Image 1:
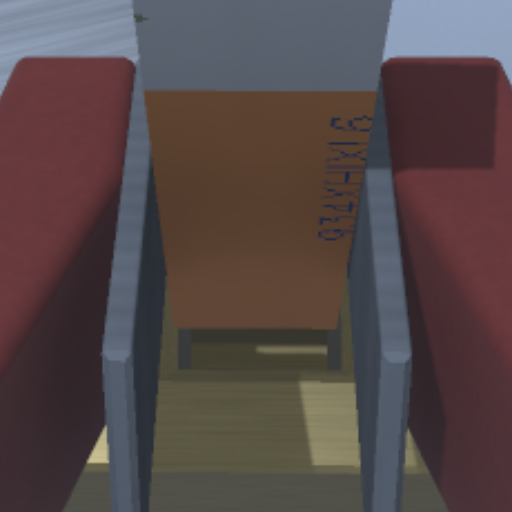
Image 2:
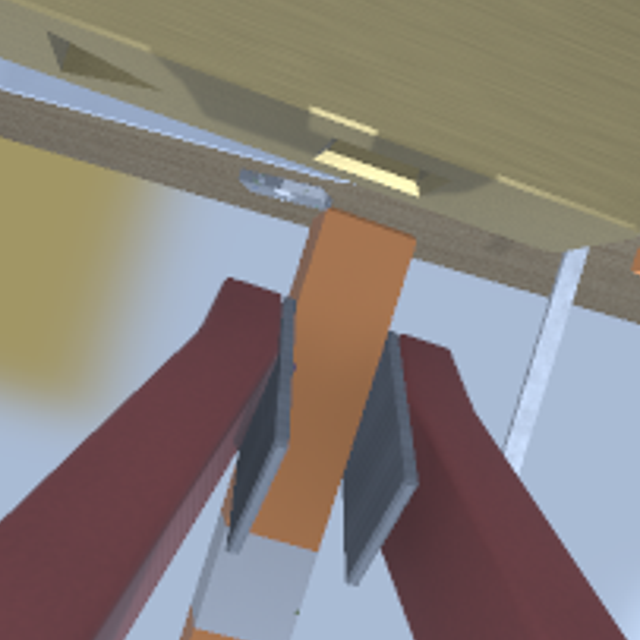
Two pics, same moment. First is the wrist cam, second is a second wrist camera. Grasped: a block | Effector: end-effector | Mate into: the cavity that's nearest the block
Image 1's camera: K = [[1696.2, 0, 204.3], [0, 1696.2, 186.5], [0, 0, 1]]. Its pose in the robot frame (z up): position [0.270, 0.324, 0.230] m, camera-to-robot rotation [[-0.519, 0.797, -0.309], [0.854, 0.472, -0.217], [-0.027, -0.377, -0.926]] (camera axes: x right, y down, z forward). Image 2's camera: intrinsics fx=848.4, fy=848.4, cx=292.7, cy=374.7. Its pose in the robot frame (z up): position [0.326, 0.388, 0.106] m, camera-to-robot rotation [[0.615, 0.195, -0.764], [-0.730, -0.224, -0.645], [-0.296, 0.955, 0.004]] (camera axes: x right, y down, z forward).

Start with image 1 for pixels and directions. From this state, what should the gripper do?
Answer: It's lined up and straight, so guide it straight in.
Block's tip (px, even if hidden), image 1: x=255, y=270
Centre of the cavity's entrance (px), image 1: x=259, y=301
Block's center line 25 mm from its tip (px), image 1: x=257, y=167
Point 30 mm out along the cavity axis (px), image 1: x=261, y=187
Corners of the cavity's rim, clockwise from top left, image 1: x=179, y=239, x=340, y=240, x=342, y=365, x=177, y=364
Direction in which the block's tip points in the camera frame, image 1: [0.02, 0.38, 0.93]
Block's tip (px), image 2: x=364, y=224
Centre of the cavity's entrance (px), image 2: x=379, y=169
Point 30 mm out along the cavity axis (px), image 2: x=323, y=347
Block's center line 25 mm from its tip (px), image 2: x=317, y=372
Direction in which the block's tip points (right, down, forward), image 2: [0.30, -0.95, 0.00]
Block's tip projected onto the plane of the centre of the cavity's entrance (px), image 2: x=381, y=170
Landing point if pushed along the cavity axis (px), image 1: x=255, y=301
